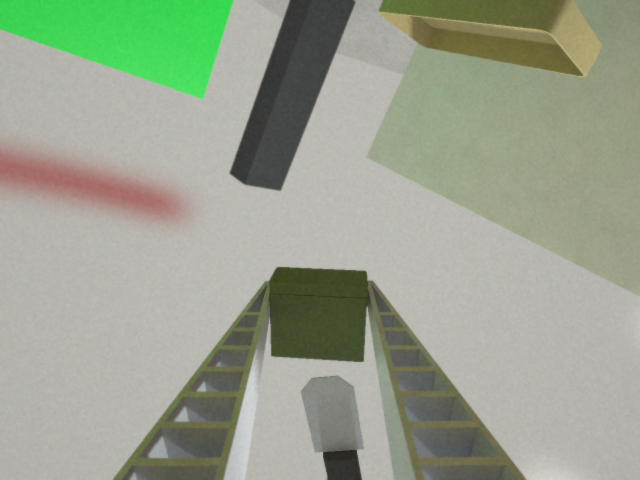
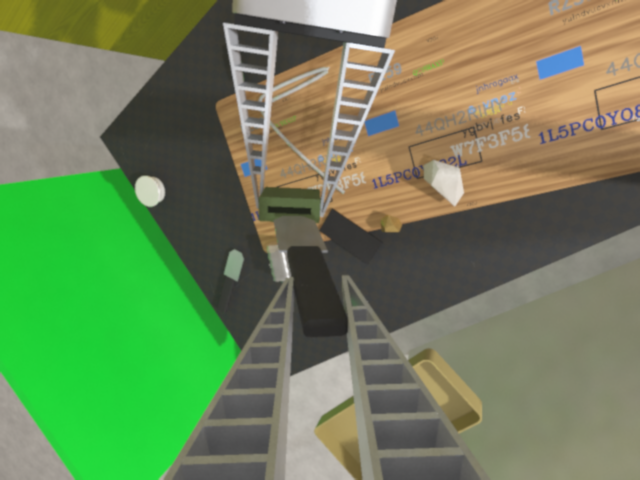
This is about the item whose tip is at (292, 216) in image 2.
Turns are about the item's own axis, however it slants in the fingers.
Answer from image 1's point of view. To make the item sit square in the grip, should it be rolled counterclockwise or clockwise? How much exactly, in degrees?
6° clockwise
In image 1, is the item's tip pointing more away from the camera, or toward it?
Toward
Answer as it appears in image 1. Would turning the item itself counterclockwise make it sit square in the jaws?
No
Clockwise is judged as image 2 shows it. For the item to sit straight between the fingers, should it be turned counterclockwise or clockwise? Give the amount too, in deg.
6° counterclockwise
